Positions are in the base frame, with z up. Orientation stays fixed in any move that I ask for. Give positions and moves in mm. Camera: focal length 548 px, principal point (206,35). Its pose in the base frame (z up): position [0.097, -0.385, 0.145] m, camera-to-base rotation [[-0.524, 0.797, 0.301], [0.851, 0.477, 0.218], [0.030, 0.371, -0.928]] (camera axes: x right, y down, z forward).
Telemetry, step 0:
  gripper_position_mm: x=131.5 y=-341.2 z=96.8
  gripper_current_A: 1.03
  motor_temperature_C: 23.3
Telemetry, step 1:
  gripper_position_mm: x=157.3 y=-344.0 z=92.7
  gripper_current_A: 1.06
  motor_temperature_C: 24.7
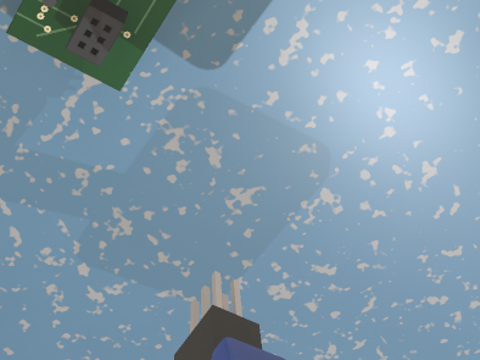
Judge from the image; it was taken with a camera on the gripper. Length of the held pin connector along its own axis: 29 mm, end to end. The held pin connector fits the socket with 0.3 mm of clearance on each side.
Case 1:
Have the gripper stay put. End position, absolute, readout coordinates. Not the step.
x=157.3 y=-344.0 z=92.7

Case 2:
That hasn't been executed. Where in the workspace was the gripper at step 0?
x=131.5 y=-341.2 z=96.8

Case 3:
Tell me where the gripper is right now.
x=157.3 y=-344.0 z=92.7

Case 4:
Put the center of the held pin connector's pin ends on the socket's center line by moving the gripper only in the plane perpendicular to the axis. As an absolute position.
x=152.5 y=-378.9 z=92.7
